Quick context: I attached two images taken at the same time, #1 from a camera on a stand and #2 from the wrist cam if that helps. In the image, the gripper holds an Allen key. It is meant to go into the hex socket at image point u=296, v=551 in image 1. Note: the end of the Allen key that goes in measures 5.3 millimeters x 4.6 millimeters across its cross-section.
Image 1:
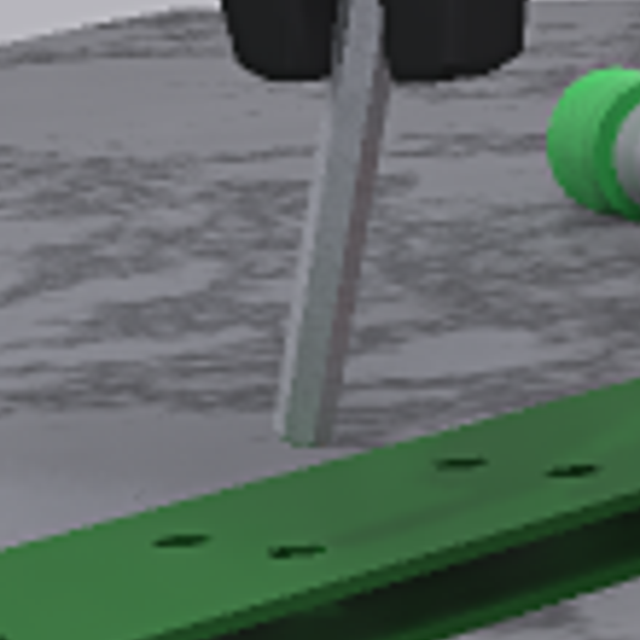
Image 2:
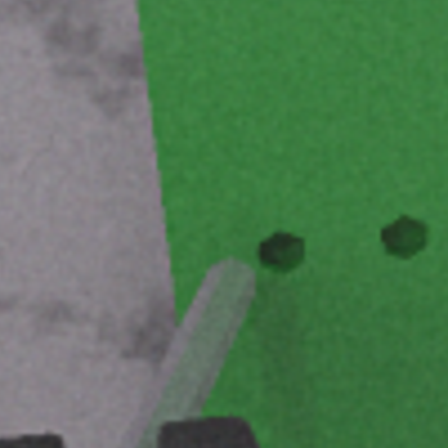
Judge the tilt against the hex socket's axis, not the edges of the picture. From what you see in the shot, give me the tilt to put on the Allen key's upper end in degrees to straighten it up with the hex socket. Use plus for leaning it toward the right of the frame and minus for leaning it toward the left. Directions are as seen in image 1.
-13.0°

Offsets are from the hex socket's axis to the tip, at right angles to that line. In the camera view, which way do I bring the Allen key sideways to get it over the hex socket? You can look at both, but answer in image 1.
To the left

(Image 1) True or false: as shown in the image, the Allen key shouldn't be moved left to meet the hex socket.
False

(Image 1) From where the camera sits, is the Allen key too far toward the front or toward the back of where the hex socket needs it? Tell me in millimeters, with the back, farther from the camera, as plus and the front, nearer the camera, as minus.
-6.7 mm

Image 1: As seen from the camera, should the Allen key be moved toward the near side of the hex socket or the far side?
far

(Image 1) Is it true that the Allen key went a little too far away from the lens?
No

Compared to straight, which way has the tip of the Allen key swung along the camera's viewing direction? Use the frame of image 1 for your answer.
Away from the camera

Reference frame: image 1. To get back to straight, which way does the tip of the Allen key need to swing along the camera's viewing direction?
Toward the camera

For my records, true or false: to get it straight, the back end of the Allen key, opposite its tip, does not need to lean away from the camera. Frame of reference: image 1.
False
